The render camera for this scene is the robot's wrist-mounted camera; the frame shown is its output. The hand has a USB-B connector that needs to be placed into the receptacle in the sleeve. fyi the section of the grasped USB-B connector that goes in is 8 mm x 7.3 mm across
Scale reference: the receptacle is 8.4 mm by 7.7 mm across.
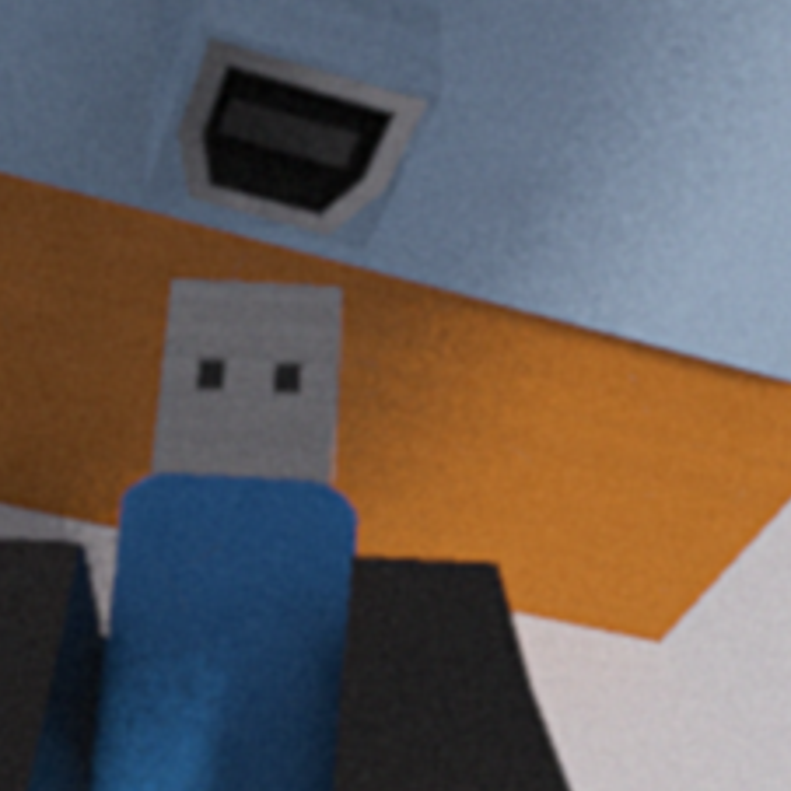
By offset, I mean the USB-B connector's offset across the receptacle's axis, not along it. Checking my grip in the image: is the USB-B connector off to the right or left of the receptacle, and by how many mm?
Left, 1 mm
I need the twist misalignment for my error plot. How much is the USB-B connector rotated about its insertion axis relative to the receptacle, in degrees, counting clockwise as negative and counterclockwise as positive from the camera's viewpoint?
18.8°
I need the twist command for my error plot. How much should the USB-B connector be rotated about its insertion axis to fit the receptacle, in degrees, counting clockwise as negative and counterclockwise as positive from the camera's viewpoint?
-18.8°
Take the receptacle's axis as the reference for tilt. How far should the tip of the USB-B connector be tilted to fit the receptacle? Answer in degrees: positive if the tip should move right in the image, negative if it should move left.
-2.1°
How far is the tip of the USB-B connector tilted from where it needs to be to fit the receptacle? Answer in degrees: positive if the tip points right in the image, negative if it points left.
+2.1°
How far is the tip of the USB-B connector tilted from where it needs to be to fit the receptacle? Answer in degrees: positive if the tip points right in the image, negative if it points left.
+2.1°
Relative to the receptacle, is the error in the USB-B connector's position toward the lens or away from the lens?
Away from the lens
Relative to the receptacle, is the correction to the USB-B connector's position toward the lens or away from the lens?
Toward the lens
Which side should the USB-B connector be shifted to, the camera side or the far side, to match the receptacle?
The camera side, 4 mm.
